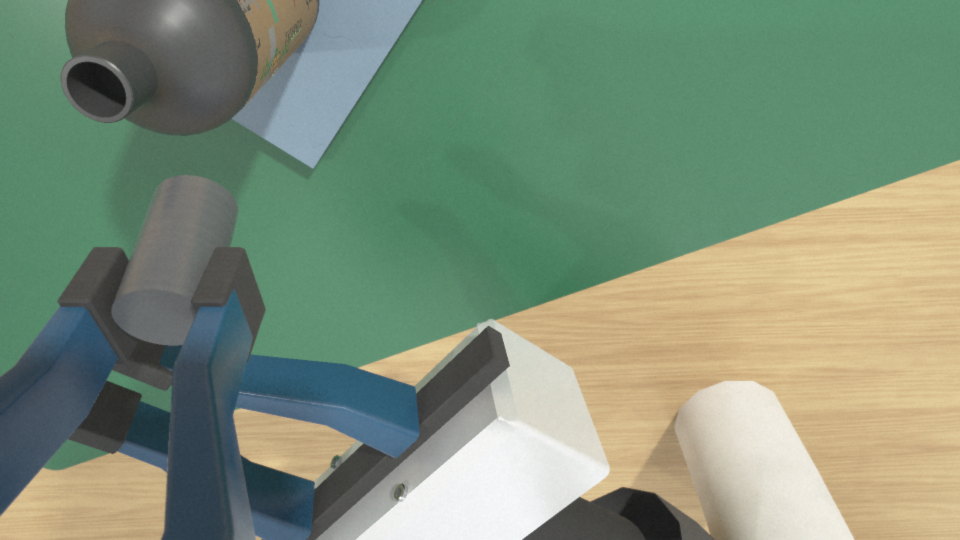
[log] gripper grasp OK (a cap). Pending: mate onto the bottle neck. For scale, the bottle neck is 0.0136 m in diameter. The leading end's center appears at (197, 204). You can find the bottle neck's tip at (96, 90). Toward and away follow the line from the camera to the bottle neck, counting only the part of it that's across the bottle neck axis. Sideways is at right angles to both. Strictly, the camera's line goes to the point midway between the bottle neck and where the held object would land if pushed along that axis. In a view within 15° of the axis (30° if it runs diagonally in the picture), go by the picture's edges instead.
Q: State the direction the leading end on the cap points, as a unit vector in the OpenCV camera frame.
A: [-0.10, -0.75, 0.66]
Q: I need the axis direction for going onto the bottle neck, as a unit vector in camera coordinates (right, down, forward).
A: [-0.02, -0.54, 0.84]
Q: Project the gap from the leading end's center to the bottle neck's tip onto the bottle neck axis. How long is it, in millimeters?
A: 2 mm
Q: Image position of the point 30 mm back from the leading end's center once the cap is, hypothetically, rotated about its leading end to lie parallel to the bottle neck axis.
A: (135, 282)
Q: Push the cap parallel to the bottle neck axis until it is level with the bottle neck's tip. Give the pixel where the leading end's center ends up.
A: (201, 199)
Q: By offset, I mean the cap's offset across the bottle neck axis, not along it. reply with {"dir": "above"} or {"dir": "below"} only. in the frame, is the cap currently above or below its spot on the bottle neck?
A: {"dir": "below"}
